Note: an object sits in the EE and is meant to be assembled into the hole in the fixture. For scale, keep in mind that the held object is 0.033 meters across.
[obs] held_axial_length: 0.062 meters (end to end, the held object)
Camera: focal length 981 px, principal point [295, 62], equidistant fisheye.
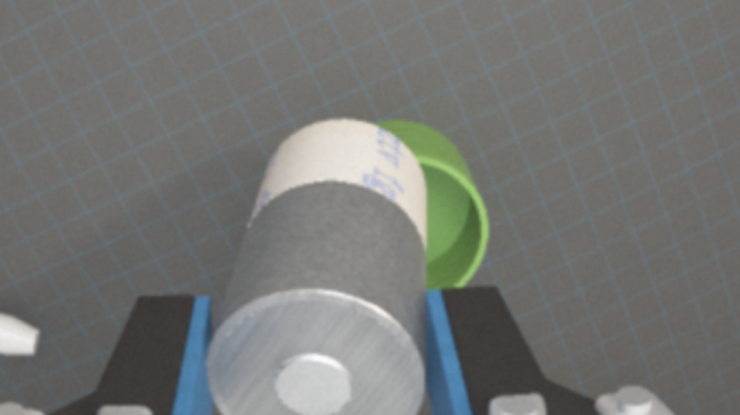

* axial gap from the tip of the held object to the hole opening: 5.8 mm
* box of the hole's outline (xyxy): [322, 162, 481, 305]
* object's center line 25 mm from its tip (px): [334, 257]
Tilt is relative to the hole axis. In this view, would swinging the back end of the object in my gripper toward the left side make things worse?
Yes
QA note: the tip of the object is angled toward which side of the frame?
Right
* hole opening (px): [402, 236]
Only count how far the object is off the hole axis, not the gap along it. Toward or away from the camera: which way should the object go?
Away from the camera
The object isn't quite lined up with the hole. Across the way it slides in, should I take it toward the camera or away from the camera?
away
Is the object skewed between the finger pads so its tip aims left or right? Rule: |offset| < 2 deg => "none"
right
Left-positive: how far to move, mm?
-10.4 mm
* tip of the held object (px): [344, 193]
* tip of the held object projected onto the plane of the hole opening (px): [343, 182]
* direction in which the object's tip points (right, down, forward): [0.12, -0.34, 0.93]
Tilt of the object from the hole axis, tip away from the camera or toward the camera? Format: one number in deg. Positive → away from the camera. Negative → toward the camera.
-4
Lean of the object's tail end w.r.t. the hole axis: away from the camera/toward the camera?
away
